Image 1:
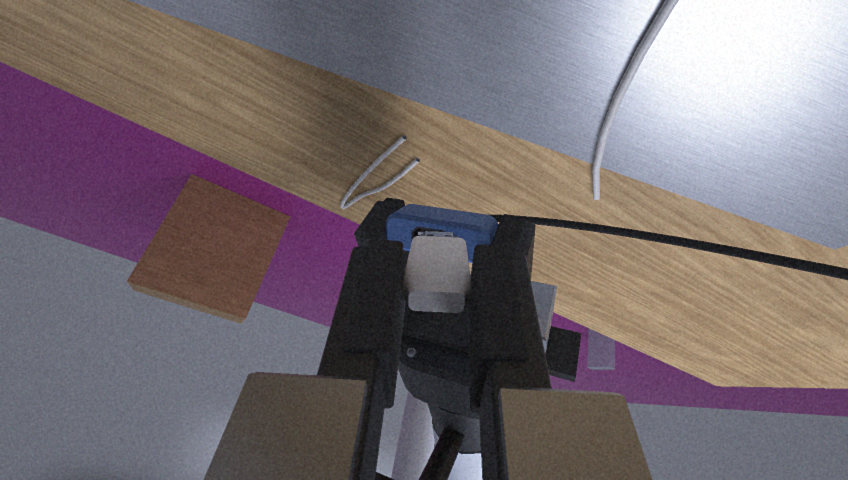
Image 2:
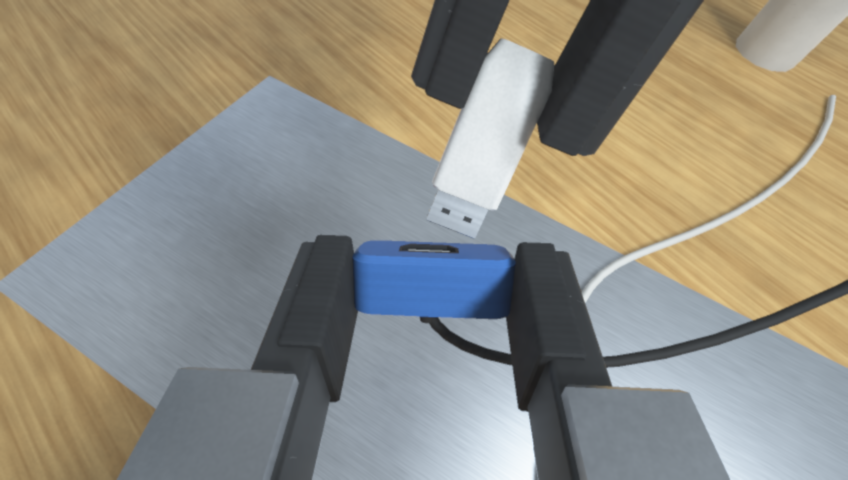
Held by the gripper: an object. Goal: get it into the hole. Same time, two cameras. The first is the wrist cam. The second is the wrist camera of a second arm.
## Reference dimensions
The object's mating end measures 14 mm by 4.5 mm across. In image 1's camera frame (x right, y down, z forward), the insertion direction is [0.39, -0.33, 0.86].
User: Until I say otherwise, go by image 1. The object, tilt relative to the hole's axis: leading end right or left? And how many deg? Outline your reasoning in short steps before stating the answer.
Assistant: Leading end at (439, 237)
30 mm back along its center line: (437, 273)
If it were straight, that would be at (402, 270)
The difference has a component of 32.7 px right
At about 3.2 px/mm, that's 32.7 / 3.2 = 10.2 mm
Its back end leans asin(10.2 / 30) = 20° that way, so its leading end points left
Answer: Left, 20°
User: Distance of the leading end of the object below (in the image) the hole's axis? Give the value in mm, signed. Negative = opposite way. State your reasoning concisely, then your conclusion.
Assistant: Leading end at (439, 237), hole at (430, 236)
Gap along the axis ≈ 5.4 mm
Pushed straight in, it lands at (444, 232)
Its miss has a component of 5.6 px up in the image
Scale that way ≈ 2.49 px/mm
Offset = 5.6 / 2.49 = 2.2 mm
Answer: -2.2
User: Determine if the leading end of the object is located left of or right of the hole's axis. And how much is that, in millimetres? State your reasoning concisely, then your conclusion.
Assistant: Leading end at (439, 237), hole at (430, 236)
Gap along the axis ≈ 5.4 mm
Pushed straight in, it lands at (444, 232)
Its miss has a component of 13.9 px right
Scale that way ≈ 2.5 px/mm
Offset = 13.9 / 2.5 = 5.6 mm
Answer: Right, 5.6 mm
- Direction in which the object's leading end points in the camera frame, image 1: [0.05, -0.35, 0.93]
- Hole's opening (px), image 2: (429, 248)
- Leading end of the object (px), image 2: (450, 227)
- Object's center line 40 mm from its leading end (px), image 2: (514, 78)
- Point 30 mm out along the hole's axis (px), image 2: (432, 133)
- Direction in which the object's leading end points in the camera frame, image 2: [-0.37, 0.88, 0.30]
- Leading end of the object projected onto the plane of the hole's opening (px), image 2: (449, 246)
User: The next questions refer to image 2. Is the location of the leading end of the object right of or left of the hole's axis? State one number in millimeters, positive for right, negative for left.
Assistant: 5.5
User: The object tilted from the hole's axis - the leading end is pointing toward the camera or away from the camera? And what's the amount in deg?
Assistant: Toward, 1°
